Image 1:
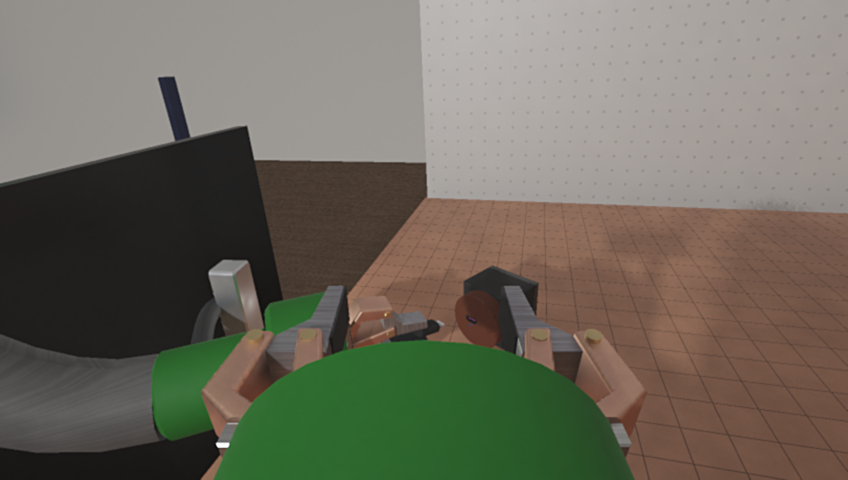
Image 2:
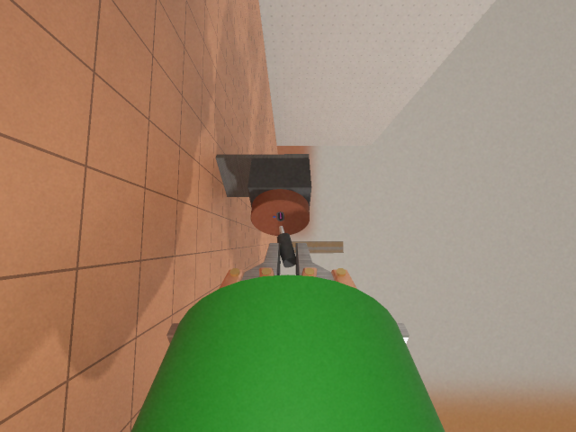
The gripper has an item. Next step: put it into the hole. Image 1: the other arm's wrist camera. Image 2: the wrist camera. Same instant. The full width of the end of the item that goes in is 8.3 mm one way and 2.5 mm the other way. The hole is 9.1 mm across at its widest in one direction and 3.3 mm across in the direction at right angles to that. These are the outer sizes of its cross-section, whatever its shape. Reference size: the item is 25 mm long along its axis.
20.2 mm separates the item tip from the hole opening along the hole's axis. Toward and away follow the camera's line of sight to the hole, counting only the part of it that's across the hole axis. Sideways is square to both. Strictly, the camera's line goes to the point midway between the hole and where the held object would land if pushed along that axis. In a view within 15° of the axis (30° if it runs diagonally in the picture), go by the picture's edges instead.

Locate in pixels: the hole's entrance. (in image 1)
(471, 319)
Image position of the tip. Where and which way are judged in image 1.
(441, 323)
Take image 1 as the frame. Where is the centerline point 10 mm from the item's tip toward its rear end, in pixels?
(431, 326)
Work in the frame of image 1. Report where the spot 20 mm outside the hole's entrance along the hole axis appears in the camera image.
(453, 331)
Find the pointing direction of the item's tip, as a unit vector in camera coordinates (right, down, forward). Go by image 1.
[0.73, -0.08, 0.68]
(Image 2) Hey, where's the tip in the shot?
(280, 229)
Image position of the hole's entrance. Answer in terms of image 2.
(280, 216)
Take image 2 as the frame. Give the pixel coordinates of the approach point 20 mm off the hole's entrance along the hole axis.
(279, 239)
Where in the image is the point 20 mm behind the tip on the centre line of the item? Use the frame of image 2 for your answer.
(288, 256)
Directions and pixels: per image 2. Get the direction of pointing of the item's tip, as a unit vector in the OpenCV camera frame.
[-0.23, -0.75, 0.61]
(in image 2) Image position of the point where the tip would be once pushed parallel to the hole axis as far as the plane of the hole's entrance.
(281, 205)
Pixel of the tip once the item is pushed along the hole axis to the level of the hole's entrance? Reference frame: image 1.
(459, 312)
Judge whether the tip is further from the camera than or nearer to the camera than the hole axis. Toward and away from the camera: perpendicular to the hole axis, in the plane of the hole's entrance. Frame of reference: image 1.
Further
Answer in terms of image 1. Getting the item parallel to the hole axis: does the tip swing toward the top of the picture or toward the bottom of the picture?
Up
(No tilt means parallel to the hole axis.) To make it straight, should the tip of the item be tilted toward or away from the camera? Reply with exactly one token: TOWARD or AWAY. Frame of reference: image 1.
TOWARD
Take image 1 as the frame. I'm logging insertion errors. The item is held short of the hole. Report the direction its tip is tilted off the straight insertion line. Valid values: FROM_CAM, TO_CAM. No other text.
FROM_CAM
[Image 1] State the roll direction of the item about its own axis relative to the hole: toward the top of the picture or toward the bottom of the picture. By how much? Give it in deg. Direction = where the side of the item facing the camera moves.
0°
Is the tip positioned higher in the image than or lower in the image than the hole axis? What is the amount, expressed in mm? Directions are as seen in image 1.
Higher, 9.7 mm
